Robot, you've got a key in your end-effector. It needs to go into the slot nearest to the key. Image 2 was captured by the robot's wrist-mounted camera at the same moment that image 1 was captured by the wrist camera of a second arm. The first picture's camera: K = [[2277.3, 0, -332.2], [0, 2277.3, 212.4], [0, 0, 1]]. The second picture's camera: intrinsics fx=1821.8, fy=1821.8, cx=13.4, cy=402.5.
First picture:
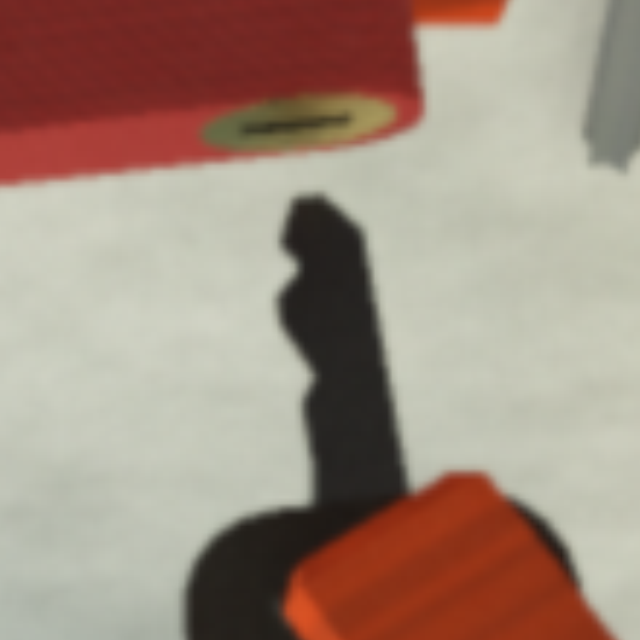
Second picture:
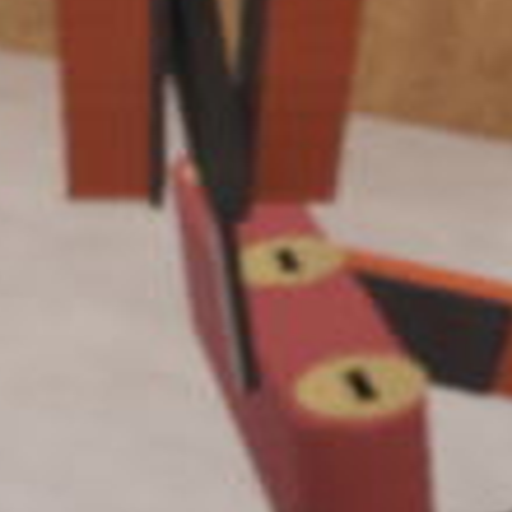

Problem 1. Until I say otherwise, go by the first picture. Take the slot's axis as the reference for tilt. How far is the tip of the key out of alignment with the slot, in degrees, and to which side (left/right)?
3 degrees, left
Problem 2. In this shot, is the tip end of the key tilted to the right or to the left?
It's tilted to the left.
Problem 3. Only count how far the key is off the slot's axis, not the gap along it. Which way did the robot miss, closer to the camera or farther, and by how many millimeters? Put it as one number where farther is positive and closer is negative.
+11.1 mm
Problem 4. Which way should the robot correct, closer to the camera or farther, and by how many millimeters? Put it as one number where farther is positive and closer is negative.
-11.1 mm
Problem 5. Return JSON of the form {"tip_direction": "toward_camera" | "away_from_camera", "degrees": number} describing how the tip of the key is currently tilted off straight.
{"tip_direction": "toward_camera", "degrees": 2}
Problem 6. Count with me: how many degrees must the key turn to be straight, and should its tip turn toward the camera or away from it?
2 degrees, away from the camera.
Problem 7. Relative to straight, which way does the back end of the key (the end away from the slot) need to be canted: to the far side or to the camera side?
Camera side
